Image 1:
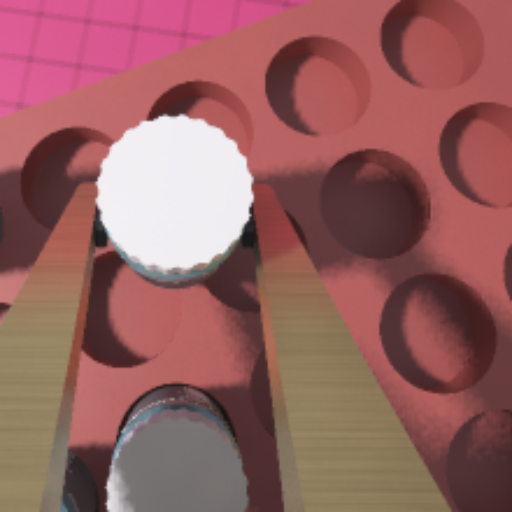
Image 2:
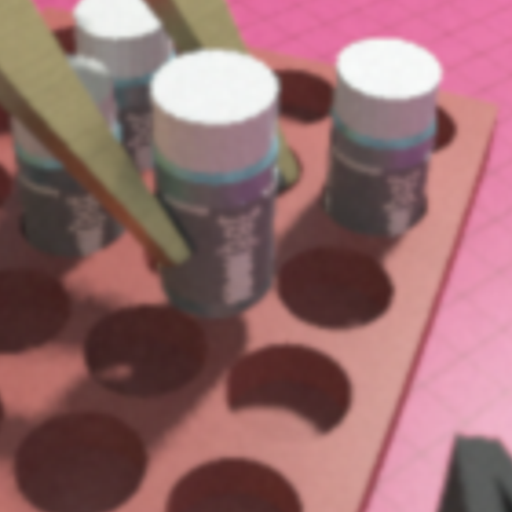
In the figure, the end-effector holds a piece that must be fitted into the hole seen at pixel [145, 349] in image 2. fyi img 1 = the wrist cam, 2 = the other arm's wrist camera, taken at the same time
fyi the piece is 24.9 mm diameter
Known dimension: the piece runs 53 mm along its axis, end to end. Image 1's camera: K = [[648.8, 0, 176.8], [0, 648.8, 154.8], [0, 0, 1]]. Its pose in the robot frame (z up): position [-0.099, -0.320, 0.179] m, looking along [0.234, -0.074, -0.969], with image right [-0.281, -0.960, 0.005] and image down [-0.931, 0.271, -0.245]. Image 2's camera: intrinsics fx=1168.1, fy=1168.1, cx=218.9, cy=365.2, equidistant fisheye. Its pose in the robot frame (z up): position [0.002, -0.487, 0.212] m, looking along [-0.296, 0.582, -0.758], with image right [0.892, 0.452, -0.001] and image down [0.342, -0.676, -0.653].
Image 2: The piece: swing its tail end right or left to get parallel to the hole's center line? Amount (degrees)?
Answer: 0°
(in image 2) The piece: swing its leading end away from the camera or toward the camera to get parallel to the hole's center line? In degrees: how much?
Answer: 0°
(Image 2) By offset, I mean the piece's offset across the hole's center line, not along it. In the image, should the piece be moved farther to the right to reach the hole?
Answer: No
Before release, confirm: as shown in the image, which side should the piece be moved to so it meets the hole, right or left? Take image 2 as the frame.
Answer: Left
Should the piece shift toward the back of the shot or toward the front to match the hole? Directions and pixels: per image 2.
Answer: Toward the front
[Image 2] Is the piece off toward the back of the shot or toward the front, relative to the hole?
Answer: Toward the back
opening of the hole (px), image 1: (252,254)
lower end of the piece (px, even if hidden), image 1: (174,234)
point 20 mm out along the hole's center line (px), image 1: (262,244)
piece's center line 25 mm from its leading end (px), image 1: (174,218)
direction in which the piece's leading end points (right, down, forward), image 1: [-0.01, 0.25, 0.97]
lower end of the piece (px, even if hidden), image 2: (215,282)
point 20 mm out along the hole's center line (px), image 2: (140,285)
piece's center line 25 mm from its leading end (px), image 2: (214,196)
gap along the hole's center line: 9.3 mm
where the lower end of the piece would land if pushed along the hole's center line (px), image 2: (215,311)
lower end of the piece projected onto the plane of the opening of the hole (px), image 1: (174,239)
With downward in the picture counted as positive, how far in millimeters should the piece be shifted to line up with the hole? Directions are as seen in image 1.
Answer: +3.5 mm
